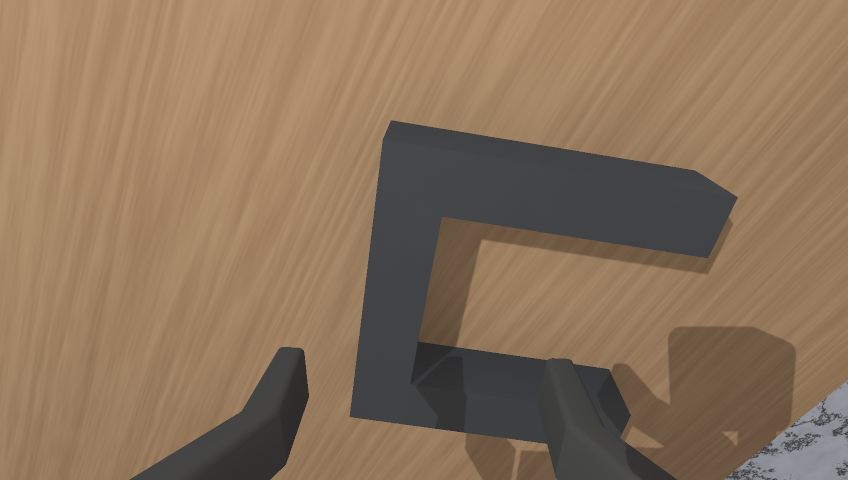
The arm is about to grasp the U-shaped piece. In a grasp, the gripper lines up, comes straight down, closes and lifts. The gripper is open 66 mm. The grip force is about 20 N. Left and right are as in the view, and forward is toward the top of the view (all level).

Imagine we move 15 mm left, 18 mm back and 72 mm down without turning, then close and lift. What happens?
It's held firmly, and lifts cleanly.
